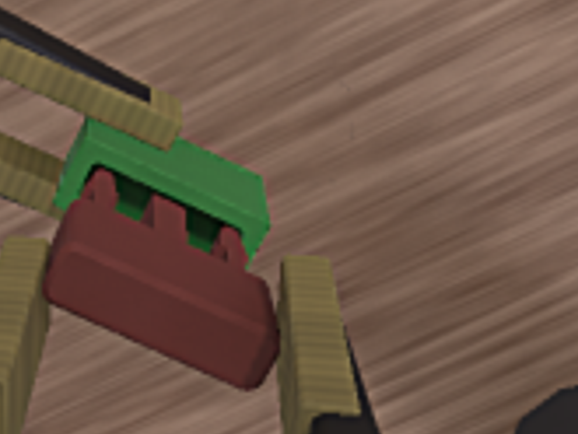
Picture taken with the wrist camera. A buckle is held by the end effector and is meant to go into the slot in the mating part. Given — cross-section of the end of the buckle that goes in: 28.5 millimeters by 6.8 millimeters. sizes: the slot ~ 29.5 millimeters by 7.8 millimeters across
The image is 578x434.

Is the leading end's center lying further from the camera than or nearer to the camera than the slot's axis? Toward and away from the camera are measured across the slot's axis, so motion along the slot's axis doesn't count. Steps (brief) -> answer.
Leading end at (159, 217), slot at (161, 214)
Gap along the axis ≈ 9.8 mm
Pushed straight in, it lands at (161, 196)
Its miss has a component of 18.3 px nearer to the camera
Scale that way ≈ 5.33 px/mm
Offset = 18.3 / 5.33 = 3.4 mm
Answer: nearer
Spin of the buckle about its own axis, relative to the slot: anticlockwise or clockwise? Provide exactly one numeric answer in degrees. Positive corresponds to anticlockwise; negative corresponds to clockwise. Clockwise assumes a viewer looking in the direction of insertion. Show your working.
Across its leading end, its midline runs from (89, 185) to (229, 249)
Matched to the slot, that would run from (89, 185) to (229, 249)
So it's rolled about 0°
Answer: 0
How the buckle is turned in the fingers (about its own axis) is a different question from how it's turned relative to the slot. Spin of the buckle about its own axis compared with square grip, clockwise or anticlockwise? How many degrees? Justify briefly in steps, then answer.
Across its leading end, its midline runs from (89, 185) to (229, 249)
Square in the fingers, that would run from (82, 213) to (238, 221)
So it's rolled about 23° clockwise
Answer: clockwise, 23°
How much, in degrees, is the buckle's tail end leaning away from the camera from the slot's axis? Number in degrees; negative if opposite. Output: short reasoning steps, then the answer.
Leading end at (159, 217)
30 mm back along its center line: (161, 289)
If it were straight, that would be at (155, 298)
The difference has a component of 9.4 px nearer to the camera
At about 6.41 px/mm, that's 9.4 / 6.41 = 1.5 mm
Its tail end leans asin(1.5 / 30) = 3° that way, so its leading end points further from the camera
Answer: -3
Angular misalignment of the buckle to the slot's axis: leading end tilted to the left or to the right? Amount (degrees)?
left, 1°
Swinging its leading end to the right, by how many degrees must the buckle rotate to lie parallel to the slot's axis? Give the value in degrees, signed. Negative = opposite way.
1
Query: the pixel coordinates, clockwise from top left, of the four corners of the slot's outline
(94, 159), (247, 231), (226, 267), (75, 197)
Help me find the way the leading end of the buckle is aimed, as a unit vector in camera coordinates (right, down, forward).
[0.09, -0.29, 0.95]
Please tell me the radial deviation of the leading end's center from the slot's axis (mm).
3.4 mm
